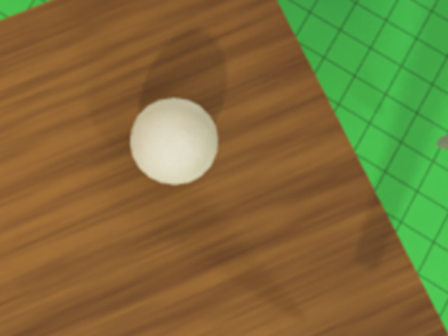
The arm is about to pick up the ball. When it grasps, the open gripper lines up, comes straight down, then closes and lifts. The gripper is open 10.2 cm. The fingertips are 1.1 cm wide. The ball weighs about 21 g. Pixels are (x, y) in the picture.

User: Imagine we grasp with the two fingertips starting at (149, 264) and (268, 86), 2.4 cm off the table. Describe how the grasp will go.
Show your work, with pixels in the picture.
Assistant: Way in: clear.
The fingers overlap it by 0.8 cm from their tips.
They only catch its edge, so the first finger pushes it aside.
Answer: A finger catches its edge, and pushes it aside.
